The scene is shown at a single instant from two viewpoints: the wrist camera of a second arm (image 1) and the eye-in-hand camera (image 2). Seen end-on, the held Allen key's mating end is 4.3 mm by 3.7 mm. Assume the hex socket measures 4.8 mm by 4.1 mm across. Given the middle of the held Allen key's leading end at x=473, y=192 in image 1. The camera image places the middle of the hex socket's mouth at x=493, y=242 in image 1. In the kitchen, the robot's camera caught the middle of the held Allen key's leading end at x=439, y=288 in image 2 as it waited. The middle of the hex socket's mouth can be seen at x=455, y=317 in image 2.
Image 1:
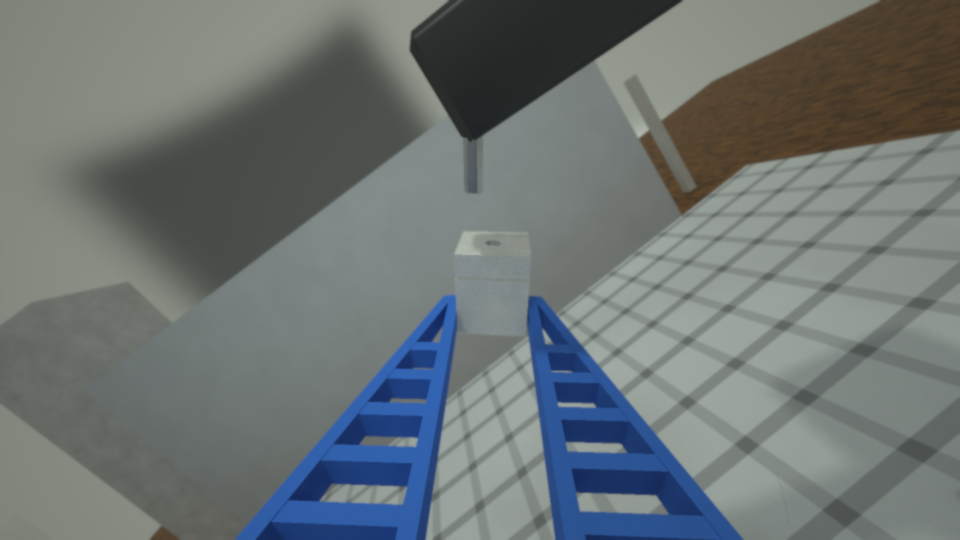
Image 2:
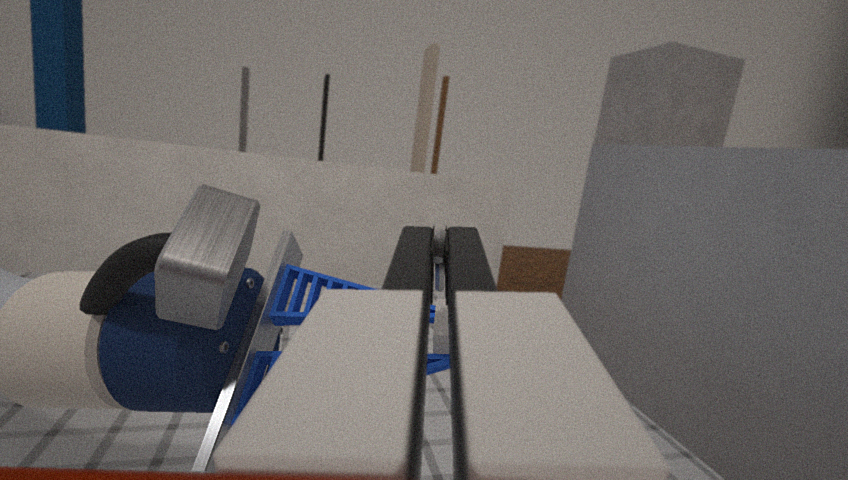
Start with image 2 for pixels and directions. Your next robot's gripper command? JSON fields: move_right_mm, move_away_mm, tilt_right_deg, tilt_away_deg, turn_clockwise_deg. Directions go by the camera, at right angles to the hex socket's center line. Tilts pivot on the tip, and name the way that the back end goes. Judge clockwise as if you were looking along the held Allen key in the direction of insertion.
{"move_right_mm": 7.2, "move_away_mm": -4.7, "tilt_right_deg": 0, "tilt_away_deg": 0, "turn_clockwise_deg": -1}
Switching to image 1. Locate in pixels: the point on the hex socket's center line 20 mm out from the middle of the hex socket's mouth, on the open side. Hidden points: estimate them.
x=495, y=164
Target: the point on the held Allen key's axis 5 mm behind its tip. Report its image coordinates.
x=473, y=170
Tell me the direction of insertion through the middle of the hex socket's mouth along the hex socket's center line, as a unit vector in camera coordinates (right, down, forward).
[0.00, 0.91, 0.42]
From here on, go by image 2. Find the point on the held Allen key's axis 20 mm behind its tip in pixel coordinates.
x=440, y=257
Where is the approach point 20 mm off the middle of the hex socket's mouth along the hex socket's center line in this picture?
x=457, y=290
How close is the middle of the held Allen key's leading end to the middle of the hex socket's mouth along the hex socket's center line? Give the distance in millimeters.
15 mm
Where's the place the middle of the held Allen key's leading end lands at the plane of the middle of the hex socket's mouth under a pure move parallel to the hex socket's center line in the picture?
x=439, y=307
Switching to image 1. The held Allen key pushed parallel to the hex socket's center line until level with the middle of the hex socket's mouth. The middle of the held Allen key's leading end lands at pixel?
x=474, y=252
